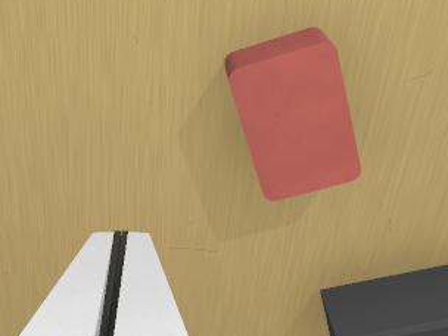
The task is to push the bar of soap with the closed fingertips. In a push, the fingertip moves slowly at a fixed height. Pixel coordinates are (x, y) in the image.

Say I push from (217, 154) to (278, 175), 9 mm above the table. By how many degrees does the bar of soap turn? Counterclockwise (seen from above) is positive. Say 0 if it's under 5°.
24
